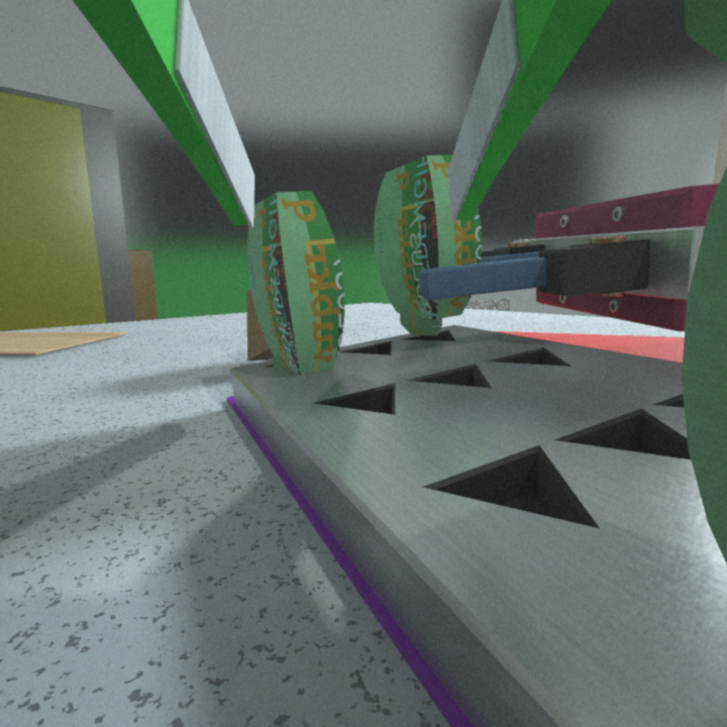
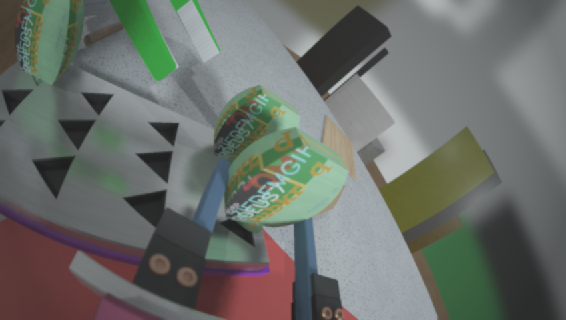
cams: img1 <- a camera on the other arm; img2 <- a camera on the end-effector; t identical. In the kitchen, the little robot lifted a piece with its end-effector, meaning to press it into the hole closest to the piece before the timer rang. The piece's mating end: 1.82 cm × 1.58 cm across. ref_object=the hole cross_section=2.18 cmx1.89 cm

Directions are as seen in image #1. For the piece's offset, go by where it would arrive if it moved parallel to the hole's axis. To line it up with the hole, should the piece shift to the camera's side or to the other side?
the other side
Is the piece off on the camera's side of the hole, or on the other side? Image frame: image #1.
the camera's side
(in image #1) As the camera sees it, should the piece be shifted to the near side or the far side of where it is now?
the far side
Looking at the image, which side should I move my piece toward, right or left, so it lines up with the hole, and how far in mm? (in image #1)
Right, 2.4 mm
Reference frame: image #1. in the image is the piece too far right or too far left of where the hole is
too far left
